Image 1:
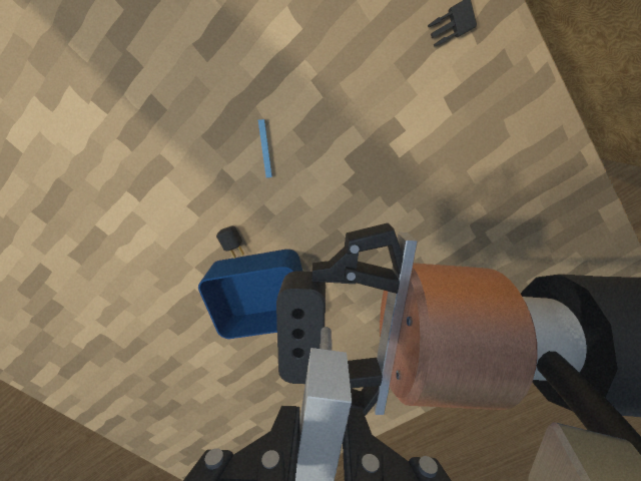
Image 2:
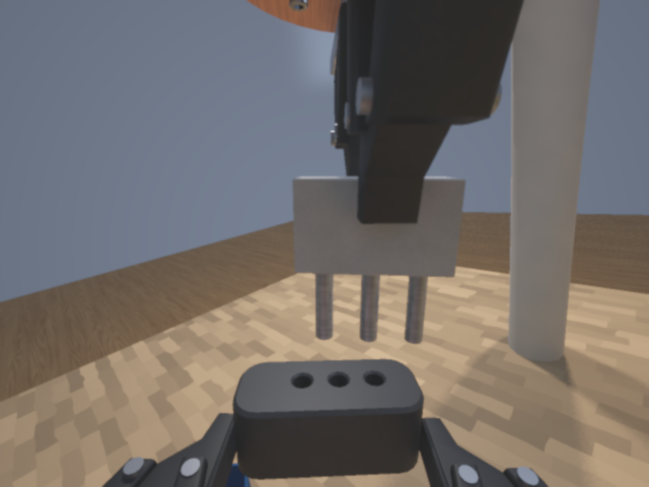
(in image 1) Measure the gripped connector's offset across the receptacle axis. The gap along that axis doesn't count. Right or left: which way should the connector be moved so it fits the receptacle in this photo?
left
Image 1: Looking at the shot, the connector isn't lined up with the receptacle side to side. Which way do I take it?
Left
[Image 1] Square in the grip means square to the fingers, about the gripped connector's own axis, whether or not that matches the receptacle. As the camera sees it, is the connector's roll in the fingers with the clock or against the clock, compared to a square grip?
with the clock
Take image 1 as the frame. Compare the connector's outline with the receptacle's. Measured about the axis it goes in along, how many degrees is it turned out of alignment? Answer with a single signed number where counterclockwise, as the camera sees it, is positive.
-7 degrees
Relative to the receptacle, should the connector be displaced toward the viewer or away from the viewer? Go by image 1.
Away from the viewer
